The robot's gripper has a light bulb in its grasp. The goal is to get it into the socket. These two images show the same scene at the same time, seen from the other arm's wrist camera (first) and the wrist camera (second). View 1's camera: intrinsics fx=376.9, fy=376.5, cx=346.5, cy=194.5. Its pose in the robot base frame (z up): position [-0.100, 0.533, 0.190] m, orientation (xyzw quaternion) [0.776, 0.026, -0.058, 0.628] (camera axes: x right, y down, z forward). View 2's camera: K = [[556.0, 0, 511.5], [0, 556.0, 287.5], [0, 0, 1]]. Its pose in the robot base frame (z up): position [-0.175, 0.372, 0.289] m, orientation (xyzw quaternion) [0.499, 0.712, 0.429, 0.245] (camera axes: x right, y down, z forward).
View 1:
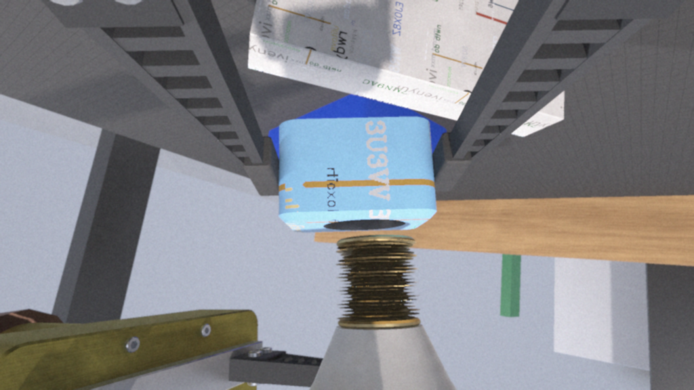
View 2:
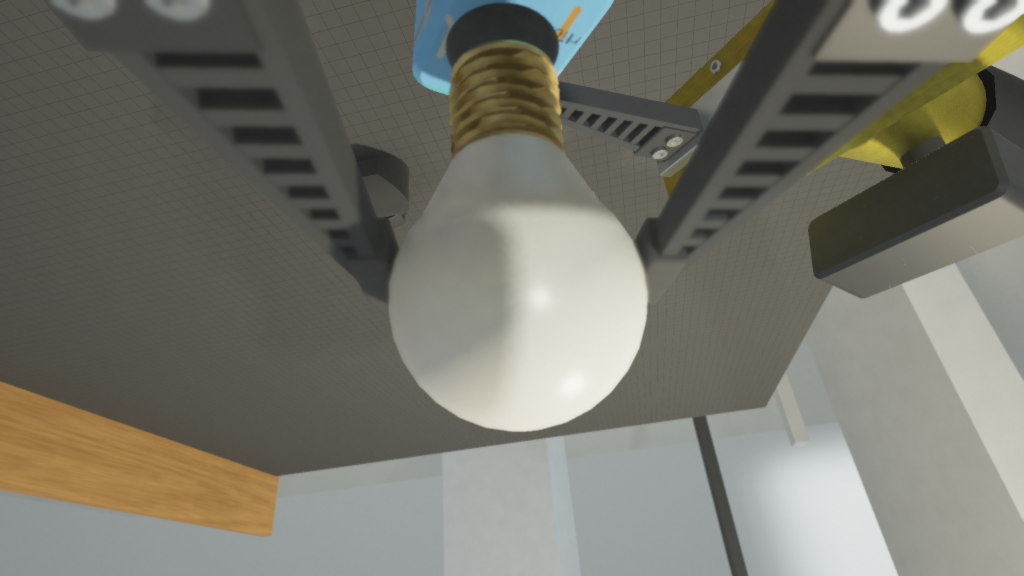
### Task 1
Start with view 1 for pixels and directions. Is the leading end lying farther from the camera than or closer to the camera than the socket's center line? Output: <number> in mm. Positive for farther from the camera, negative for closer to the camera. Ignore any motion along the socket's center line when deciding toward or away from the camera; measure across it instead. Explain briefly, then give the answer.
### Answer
View 1: leading end at (375, 240), socket at (364, 225)
View 2: leading end at (503, 79), socket at (502, 51)
Let g be the gap along the axis, d the offset away from view 1's camera, and s the offset to the right in view 1
s ≈ 3.4 mm
In view 1 it looks 4.8 mm out along the axis: 0.99 g + 0.13 d = 4.8
In view 2 it looks 0.0 mm across the axis (right is positive): -0.93 d - 0.36 s = 0.0
Solving: g = 5.0 mm, d = -1.3 mm
Final answer: -1.3
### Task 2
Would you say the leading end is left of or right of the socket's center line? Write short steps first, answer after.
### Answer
Leading end at (375, 240), socket at (364, 225)
Gap along the axis ≈ 5.0 mm
Pushed straight in, it lands at (374, 224)
Its miss has a component of 10.5 px right
Scale that way ≈ 3.08 px/mm
Offset = 10.5 / 3.08 = 3.4 mm
Final answer: Right
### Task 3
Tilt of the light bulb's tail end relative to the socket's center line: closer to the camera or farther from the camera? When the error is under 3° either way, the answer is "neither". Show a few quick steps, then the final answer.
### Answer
Leading end at (375, 240)
30 mm back along its center line: (379, 339)
If it were straight, that would be at (380, 339)
The difference has a component of 0.6 px closer to the camera
At about 0.55 px/mm, that's 0.6 / 0.55 = 1.1 mm
Its tail end leans asin(1.1 / 30) = 2° that way, so its leading end points farther from the camera
Final answer: neither
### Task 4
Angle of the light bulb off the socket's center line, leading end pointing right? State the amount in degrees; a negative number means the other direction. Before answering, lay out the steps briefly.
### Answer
Leading end at (375, 240)
30 mm back along its center line: (379, 339)
If it were straight, that would be at (380, 339)
The difference has a component of 0.4 px left
At about 3.32 px/mm, that's 0.4 / 3.32 = 0.1 mm
Its tail end leans asin(0.1 / 30) = 0° that way
Final answer: 0
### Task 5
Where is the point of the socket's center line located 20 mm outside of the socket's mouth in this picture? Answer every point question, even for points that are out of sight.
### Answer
(366, 288)
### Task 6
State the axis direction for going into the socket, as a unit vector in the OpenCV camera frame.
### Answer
[-0.03, -0.98, 0.21]
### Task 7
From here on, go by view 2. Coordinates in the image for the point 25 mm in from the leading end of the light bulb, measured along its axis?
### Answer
(508, 167)
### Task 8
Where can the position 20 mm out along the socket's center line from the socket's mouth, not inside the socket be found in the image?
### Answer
(503, 119)
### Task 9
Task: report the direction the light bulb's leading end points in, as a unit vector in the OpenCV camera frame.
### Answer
[-0.06, -0.92, 0.38]
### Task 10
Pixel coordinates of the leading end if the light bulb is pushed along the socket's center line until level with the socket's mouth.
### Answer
(502, 62)
